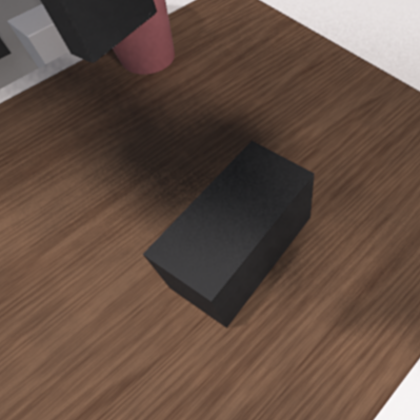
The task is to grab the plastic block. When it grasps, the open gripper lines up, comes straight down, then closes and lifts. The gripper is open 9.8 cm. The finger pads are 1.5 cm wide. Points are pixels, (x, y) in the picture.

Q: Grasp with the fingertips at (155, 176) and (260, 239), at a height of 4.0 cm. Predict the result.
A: A finger hits the plastic block on the way in.
